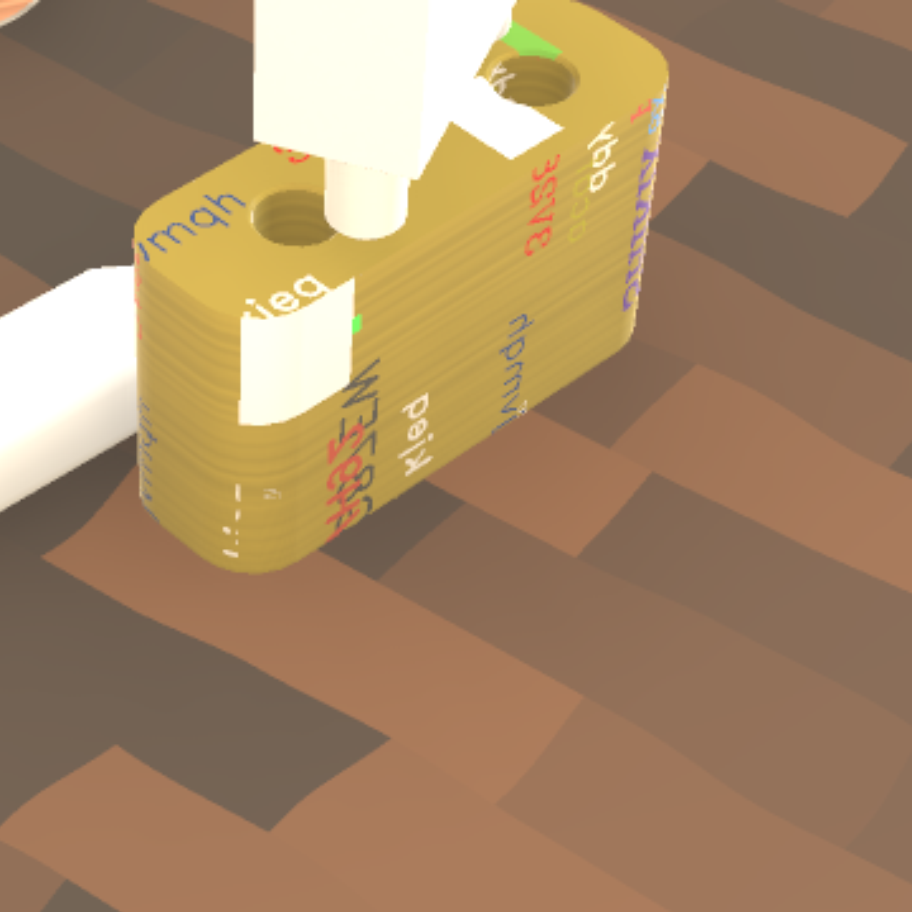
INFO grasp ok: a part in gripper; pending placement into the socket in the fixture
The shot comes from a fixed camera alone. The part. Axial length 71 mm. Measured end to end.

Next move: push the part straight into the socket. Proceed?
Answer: No. Turn the part 27 degrees clockwise, as seen from its top. Then slide it straight in.
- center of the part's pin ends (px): (420, 118)
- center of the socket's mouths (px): (417, 144)
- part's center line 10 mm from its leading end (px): (426, 34)
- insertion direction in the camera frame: [-0.01, 0.69, 0.73]
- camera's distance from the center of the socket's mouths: 29.7 cm
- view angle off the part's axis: 53 degrees
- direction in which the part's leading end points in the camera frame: [-0.01, 0.69, 0.73]
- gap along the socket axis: 3 mm
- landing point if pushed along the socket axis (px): (418, 143)
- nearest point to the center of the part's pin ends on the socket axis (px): (419, 118)
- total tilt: 0 degrees
